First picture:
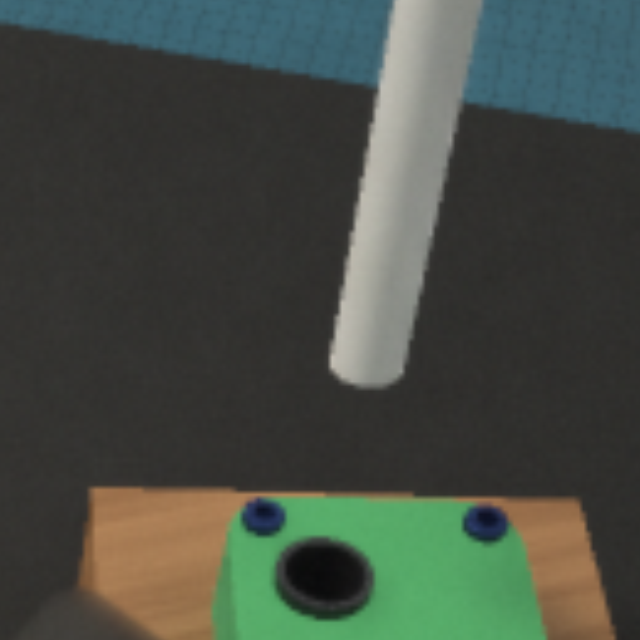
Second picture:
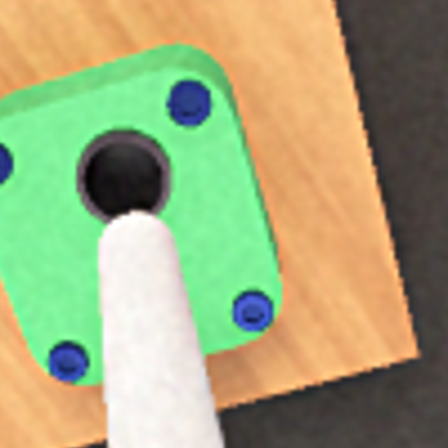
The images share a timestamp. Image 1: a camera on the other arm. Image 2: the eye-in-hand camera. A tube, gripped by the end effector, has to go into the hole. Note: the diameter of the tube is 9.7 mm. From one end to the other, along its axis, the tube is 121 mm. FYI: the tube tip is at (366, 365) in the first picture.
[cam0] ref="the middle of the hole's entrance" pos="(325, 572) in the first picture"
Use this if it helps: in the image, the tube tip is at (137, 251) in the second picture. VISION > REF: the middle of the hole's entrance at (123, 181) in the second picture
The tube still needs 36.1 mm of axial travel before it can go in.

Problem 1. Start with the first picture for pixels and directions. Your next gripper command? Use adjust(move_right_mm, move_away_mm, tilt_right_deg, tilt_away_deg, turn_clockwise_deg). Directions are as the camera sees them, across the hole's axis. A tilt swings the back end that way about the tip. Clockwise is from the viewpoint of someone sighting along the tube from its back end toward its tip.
adjust(2.1, -4.1, 3, -6, 0)
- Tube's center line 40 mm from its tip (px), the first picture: (421, 85)
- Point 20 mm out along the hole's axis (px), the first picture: (352, 475)
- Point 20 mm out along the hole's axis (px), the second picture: (114, 225)
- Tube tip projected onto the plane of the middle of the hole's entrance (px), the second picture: (151, 167)
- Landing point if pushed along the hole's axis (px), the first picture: (316, 549)
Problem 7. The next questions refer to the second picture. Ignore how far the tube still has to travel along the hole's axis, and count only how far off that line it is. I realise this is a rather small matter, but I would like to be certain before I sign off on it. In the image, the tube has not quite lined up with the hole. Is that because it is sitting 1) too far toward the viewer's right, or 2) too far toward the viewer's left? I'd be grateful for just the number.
1
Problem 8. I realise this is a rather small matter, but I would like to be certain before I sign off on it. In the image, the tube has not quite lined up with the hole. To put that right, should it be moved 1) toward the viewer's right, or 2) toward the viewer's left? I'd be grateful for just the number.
2
